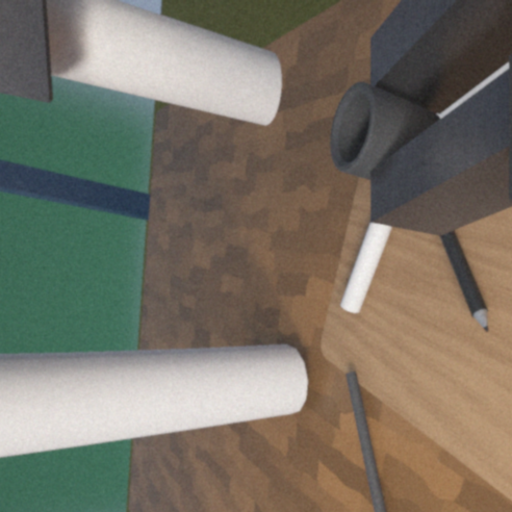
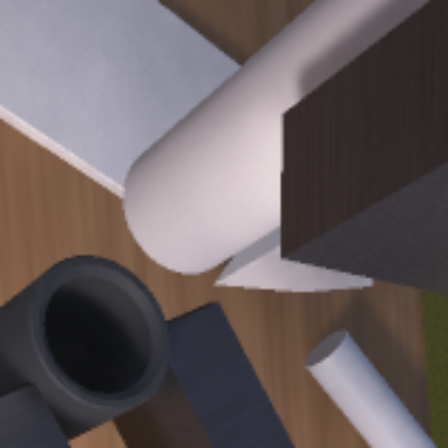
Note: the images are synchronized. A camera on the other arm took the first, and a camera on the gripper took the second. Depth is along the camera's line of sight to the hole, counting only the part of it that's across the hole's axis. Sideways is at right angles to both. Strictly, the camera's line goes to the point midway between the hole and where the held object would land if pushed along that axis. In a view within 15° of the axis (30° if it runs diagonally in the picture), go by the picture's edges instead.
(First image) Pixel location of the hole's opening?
(349, 127)

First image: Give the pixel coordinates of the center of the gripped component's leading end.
(267, 89)

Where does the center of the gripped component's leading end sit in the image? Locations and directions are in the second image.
(180, 210)

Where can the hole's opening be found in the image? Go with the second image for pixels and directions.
(103, 332)

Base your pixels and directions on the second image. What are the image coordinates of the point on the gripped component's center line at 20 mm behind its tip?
(254, 155)

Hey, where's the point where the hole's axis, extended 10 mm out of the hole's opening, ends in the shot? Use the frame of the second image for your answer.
(136, 311)

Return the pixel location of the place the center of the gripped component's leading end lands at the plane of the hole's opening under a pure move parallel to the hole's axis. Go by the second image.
(115, 258)

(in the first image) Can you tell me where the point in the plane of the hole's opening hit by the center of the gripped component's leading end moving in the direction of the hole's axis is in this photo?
(333, 113)

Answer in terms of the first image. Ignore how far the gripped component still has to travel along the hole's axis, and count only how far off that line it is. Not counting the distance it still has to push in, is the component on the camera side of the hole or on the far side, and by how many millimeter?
On the far side, 11 mm.

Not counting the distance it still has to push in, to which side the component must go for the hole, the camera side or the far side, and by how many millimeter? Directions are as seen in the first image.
To the camera side, 11 mm.

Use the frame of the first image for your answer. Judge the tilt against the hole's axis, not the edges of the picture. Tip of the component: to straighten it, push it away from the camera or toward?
Toward

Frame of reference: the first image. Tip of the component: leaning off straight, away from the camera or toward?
Away

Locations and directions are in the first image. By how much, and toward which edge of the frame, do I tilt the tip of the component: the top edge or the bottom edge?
4° toward the bottom edge

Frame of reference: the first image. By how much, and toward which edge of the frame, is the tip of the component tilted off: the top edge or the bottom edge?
4° toward the top edge

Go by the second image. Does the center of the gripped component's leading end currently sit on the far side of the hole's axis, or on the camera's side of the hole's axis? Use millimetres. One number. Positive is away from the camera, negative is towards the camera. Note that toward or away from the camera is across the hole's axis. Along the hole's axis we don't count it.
+9

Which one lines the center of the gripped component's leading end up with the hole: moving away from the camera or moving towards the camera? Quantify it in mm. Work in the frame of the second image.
Towards, 9 mm
